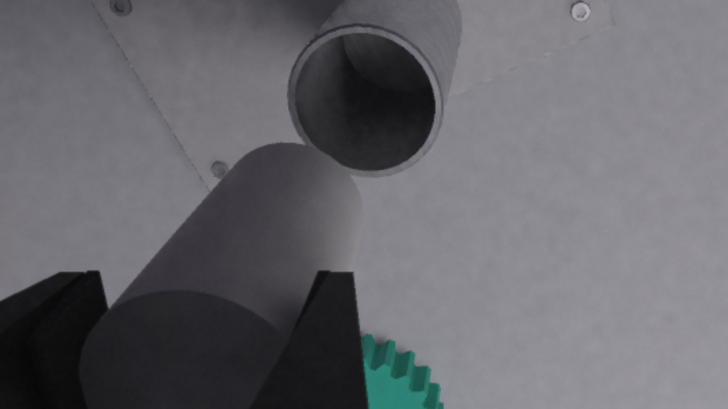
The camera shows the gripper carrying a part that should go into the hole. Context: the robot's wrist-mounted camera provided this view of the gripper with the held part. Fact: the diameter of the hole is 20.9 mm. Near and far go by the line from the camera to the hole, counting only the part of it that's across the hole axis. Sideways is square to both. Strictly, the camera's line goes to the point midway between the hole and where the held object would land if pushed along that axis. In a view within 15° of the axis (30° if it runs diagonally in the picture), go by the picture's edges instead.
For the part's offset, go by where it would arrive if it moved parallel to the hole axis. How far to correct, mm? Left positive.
-2 mm
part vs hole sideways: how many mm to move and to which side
2 mm, right
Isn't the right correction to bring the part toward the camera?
Yes
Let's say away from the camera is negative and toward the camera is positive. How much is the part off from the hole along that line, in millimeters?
-10 mm
